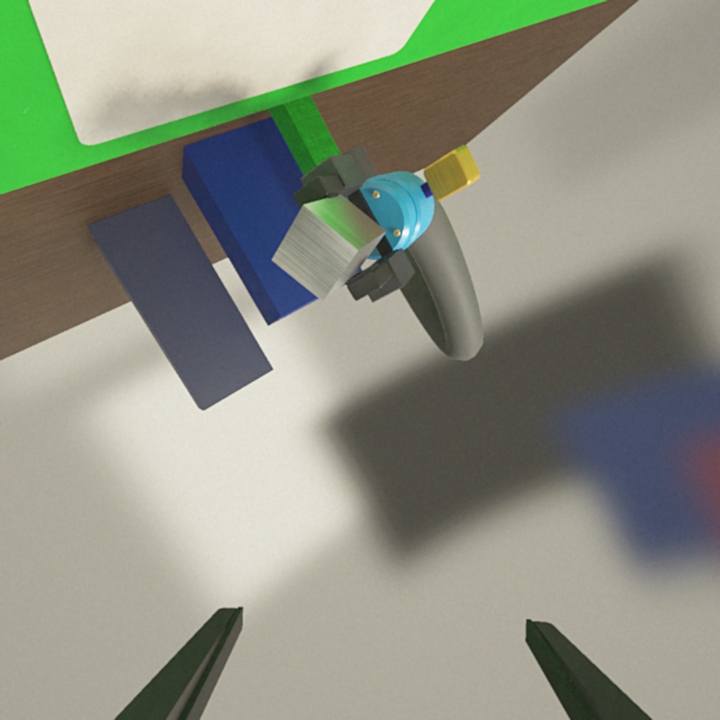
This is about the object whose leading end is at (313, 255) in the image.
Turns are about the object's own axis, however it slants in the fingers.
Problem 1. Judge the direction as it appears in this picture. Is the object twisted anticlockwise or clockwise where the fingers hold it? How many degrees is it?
Anticlockwise, 22°
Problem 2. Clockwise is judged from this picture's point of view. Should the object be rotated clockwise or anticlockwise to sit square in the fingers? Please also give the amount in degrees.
Clockwise, 22°
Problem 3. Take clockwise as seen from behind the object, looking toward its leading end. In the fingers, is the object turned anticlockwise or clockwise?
Clockwise
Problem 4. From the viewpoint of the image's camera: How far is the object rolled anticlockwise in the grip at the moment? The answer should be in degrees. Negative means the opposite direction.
22
